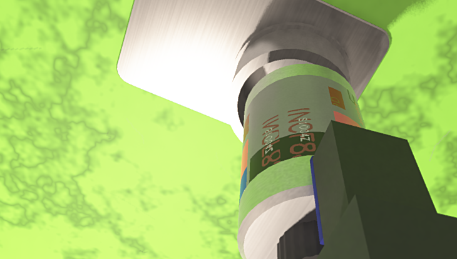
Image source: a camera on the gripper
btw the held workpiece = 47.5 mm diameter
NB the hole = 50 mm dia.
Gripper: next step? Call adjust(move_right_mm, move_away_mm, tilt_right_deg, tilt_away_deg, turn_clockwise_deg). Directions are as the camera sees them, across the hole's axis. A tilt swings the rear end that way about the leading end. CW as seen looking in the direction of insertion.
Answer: adjust(-4.8, 8.6, -4, -6, 0)
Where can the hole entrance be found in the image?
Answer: (290, 109)
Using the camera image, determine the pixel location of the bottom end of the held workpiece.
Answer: (300, 111)
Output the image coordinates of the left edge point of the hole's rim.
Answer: (237, 107)
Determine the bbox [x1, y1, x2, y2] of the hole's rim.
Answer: [237, 59, 343, 154]
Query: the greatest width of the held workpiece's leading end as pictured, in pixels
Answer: 103 px
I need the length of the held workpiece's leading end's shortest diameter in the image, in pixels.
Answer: 85 px
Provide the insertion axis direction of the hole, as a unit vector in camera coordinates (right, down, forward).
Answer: [0.08, -0.52, 0.85]
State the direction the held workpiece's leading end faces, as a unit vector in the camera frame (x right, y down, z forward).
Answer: [0.00, -0.61, 0.79]
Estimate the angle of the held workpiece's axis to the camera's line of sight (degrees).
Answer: 34°
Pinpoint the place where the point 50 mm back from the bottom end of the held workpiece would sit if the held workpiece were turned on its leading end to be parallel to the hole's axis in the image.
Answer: (299, 182)
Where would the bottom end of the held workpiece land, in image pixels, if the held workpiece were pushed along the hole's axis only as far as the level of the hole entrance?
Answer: (301, 93)
